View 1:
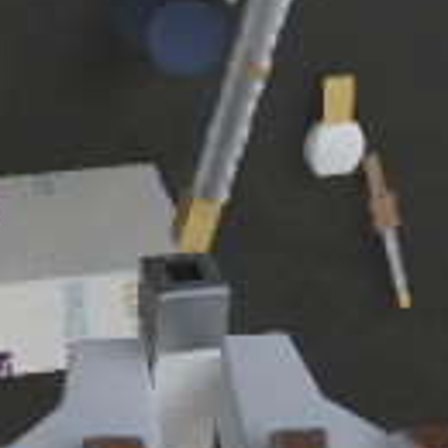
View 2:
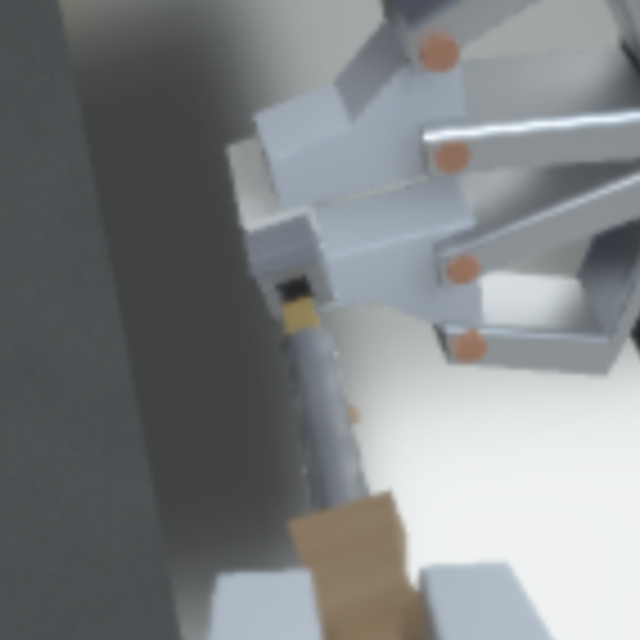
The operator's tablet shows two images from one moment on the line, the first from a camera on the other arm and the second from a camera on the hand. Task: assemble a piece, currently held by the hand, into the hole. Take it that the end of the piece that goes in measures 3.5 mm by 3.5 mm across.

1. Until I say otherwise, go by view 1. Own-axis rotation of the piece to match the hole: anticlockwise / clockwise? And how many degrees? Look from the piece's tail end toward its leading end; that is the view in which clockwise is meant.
Hard to tell from this view: somewhere between 24° clockwise and 13° anticlockwise. I'd look again from closer, or from another side.
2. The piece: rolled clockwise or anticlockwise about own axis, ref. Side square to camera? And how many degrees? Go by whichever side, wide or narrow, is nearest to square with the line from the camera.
Unclear from this view: somewhere between 8° anticlockwise and 55° anticlockwise. A closer look or another angle would help.
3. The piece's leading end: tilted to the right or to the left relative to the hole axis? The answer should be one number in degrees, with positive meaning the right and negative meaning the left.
-12
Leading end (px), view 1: [187, 243]
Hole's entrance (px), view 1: [184, 271]
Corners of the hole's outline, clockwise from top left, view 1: [163, 263], [196, 260], [206, 279], [172, 283]
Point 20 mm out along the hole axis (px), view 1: [194, 114]
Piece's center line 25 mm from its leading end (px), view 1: [250, 41]
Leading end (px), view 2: [300, 312]
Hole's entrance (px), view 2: [294, 291]
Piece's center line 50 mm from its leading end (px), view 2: [361, 593]
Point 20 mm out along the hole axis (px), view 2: [320, 410]
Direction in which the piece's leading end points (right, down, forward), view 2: [-0.03, -0.61, 0.79]
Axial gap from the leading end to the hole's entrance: 4 mm
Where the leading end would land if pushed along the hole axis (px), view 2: [295, 290]
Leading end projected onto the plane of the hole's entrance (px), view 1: [185, 272]
